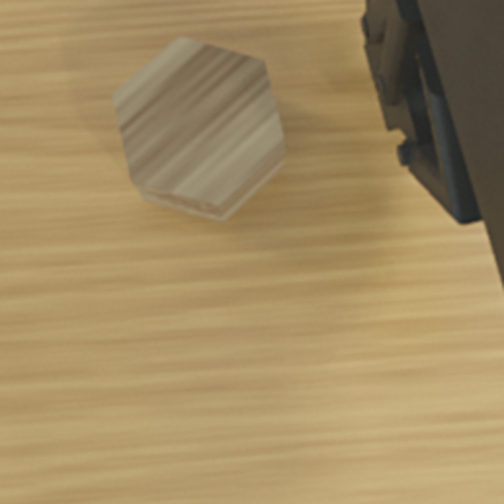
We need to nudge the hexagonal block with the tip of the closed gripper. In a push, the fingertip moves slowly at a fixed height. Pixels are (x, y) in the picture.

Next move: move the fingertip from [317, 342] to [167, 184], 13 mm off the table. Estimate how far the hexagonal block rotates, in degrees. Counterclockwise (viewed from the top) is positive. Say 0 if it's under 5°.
-37
